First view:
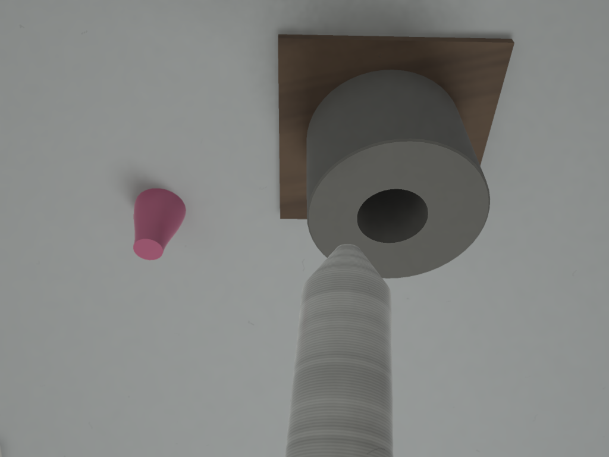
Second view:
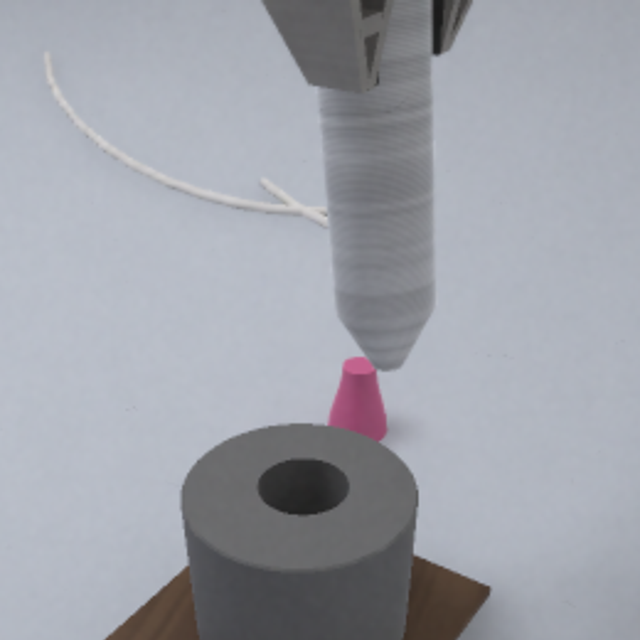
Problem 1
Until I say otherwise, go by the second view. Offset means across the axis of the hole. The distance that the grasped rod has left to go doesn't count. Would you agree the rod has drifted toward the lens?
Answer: No
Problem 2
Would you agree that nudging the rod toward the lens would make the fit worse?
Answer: No
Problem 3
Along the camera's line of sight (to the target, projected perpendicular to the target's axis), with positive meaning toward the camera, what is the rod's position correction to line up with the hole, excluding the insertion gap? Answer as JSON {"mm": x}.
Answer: {"mm": 7.3}
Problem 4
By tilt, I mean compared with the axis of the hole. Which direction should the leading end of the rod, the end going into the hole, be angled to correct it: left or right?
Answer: left
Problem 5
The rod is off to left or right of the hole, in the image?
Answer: Right
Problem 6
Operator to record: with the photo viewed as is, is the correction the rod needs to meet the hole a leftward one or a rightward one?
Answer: Leftward
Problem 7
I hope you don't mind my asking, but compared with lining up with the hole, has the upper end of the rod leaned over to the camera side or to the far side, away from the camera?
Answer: Far side
